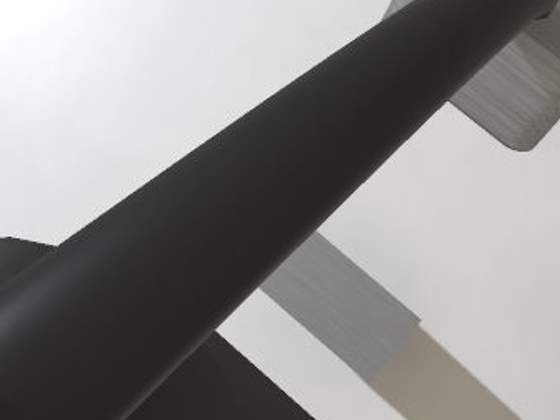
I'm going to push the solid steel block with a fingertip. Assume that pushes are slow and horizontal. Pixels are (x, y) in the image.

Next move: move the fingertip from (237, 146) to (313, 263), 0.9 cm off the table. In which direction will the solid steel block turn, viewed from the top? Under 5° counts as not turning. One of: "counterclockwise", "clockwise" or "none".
none
